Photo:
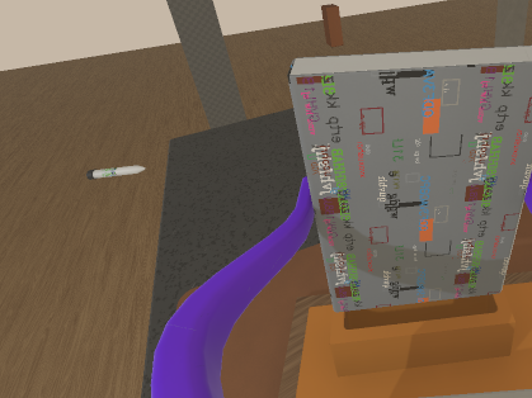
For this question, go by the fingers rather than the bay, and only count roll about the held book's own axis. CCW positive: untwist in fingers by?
-3°
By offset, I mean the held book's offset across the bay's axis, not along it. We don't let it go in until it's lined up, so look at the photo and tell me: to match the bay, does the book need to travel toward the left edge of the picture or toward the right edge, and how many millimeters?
Toward the right edge, 1.2 mm
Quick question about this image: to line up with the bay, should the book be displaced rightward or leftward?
It should be displaced rightward.
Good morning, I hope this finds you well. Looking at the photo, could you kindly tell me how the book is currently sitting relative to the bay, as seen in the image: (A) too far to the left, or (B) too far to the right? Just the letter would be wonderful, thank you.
A
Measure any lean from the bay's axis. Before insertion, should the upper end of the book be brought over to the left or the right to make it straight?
left
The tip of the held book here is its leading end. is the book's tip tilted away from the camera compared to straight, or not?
yes
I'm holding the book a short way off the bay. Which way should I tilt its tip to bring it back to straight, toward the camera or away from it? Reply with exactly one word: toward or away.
toward
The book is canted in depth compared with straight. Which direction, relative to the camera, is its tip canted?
Away from the camera
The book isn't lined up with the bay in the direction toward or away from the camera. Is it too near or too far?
Too near
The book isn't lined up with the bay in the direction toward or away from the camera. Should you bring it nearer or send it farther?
Farther
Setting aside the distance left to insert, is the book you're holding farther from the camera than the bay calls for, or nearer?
Nearer
